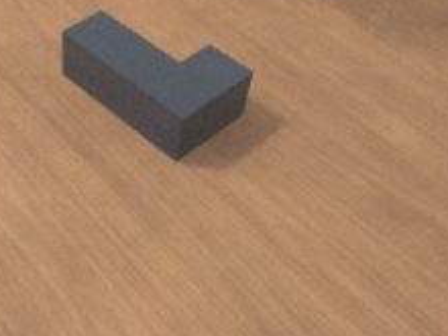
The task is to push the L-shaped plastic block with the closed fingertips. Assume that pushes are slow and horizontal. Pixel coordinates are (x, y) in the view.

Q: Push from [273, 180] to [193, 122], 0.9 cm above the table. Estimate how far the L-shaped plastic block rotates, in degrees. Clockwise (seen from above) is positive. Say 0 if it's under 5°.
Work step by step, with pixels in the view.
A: In the view, it goes mostly left.
The center of mass is at [152, 83]. Projected to the push's height, it's at [151, 92].
The push's line passes through the center of mass.
Pushing left, through the center of mass, slides it with almost no turn.
Answer: 0
